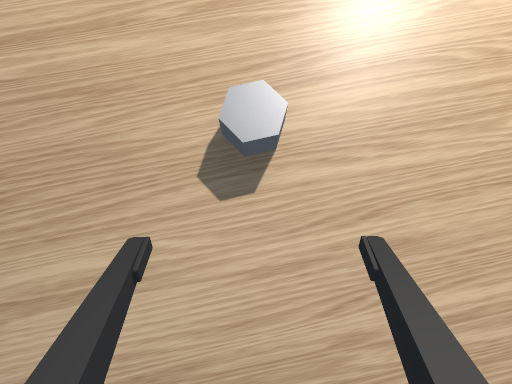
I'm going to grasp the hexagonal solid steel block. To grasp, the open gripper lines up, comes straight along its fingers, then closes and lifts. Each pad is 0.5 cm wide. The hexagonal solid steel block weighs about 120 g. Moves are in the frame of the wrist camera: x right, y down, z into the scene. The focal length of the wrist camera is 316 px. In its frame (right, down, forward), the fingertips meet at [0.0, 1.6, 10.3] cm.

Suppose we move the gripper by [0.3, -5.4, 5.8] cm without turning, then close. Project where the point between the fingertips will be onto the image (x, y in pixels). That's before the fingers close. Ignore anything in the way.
[261, 117]

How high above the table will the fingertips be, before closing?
1.3 cm

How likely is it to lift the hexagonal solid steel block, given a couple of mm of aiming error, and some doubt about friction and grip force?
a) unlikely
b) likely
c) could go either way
b
